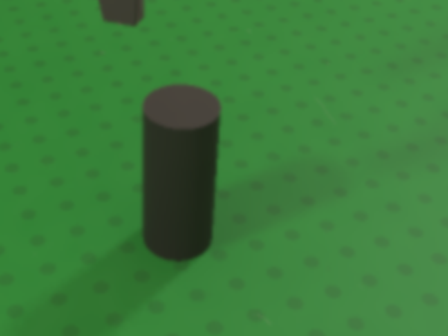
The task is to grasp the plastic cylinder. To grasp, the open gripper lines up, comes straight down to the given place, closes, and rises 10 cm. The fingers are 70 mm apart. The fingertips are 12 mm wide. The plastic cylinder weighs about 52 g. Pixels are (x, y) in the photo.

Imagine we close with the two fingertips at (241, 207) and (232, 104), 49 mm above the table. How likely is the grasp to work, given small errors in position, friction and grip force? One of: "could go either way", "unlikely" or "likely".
unlikely
